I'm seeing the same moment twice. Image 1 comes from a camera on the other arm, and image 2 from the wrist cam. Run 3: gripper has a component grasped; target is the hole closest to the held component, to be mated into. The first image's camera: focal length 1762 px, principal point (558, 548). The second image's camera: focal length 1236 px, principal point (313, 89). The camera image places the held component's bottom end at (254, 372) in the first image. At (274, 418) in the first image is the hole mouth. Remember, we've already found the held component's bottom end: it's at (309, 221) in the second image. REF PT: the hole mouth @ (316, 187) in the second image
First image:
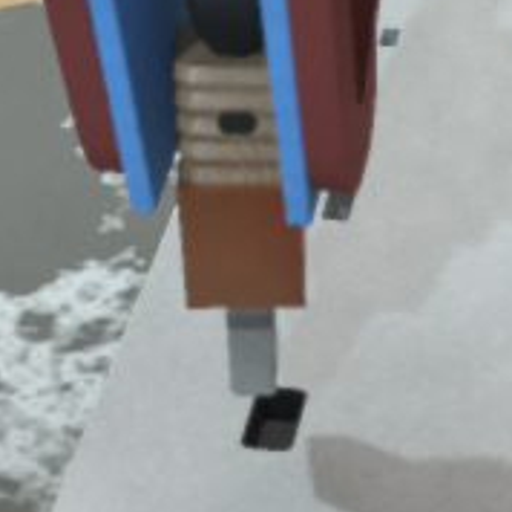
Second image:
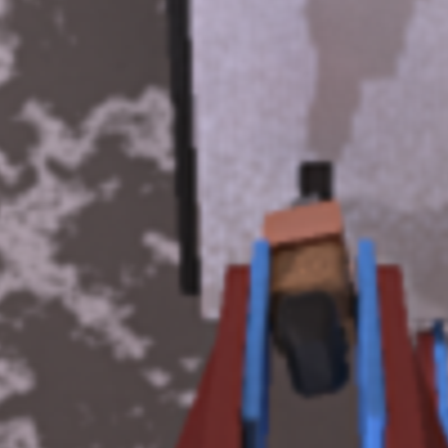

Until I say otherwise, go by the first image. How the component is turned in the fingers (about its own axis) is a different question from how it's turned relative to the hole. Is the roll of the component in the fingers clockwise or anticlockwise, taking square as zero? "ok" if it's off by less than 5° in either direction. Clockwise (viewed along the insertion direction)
Anticlockwise

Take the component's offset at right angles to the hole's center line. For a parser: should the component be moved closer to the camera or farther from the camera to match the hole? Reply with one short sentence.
It should be moved farther from the camera.

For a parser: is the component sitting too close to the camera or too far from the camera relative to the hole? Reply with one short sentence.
It is too close to the camera.

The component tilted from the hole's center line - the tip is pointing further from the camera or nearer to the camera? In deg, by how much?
Nearer, 6.7°

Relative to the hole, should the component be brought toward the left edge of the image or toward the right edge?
It should be brought toward the right edge.

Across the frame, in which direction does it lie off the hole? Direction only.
left

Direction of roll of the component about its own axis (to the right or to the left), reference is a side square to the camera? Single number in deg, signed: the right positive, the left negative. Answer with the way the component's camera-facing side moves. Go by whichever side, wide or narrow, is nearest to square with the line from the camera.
-3.5
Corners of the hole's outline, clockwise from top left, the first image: (261, 387), (305, 391), (288, 449), (242, 445)
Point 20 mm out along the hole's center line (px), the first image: (256, 256)
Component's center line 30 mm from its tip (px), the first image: (238, 77)
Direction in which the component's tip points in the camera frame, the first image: [-0.06, 0.77, 0.64]
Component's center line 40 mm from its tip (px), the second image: (313, 347)
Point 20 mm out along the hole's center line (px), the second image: (316, 254)
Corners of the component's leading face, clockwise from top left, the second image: (291, 199), (318, 194), (328, 242), (301, 247)
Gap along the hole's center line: 0.75 cm
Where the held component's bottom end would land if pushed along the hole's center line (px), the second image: (310, 197)
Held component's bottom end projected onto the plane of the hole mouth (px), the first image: (261, 429)

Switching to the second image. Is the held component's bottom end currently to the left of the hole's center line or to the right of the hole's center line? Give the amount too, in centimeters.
Left, 0.09 cm
